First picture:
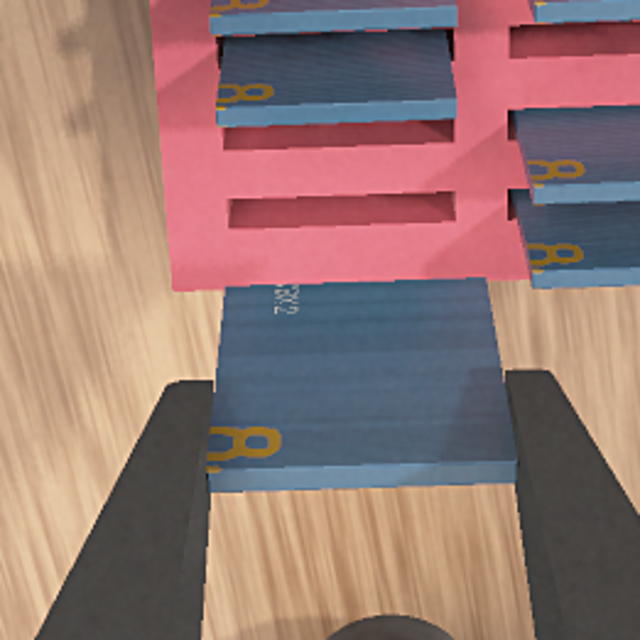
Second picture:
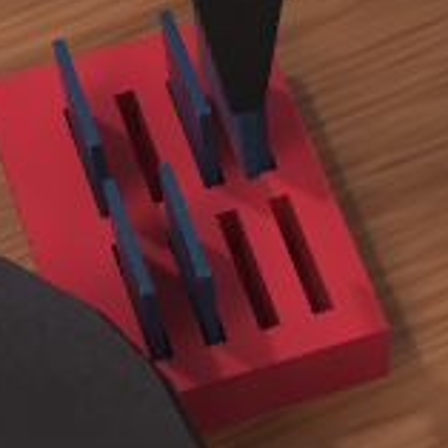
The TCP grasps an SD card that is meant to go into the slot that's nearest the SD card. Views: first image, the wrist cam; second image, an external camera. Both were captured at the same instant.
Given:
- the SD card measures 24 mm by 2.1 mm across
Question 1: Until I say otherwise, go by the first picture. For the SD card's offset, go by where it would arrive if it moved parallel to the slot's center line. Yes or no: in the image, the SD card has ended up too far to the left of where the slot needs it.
No
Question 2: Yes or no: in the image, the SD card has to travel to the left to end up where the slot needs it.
Yes
